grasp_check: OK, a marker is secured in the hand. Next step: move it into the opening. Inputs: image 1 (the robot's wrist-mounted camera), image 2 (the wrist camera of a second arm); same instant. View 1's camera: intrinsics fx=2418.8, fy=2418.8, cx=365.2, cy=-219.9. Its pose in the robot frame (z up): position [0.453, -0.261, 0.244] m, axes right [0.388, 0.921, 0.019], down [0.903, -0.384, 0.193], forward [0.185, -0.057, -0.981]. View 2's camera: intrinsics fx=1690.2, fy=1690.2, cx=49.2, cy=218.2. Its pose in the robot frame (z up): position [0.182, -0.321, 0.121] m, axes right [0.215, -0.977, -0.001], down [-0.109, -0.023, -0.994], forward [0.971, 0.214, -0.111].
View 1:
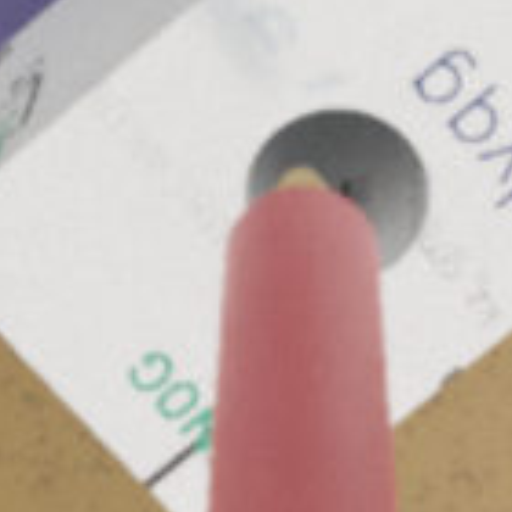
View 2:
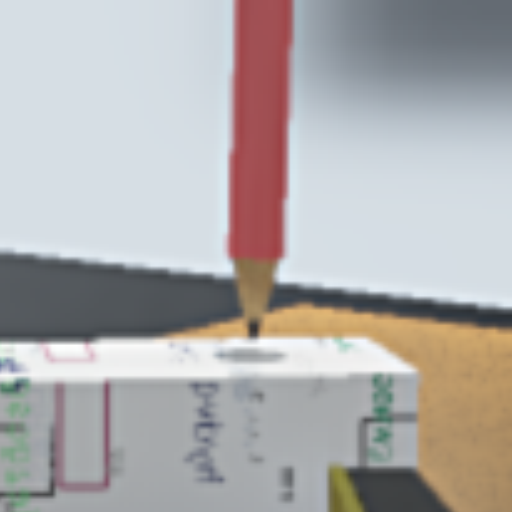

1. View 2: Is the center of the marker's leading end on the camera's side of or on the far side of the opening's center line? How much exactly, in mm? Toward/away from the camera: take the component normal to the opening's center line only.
camera's side, 4.9 mm
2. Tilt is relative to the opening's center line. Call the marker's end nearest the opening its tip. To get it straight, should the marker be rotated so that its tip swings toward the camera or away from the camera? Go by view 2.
Away from the camera
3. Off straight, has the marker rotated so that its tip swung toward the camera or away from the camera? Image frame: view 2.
Toward the camera
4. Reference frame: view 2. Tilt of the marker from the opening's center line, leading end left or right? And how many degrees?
left, 1.1 degrees
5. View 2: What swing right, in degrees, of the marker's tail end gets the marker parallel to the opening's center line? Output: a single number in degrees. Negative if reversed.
-1.1
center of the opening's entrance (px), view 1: (337, 196)
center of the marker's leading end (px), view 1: (301, 167)
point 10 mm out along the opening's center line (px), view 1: (338, 243)
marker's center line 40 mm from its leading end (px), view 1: (301, 416)
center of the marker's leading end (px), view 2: (253, 341)
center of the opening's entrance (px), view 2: (249, 355)
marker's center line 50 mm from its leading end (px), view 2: (261, 90)
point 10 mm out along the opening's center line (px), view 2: (250, 306)
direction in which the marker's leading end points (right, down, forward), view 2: [-0.02, 1.00, 0.06]
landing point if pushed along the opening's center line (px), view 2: (252, 360)
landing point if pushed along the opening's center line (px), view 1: (301, 151)
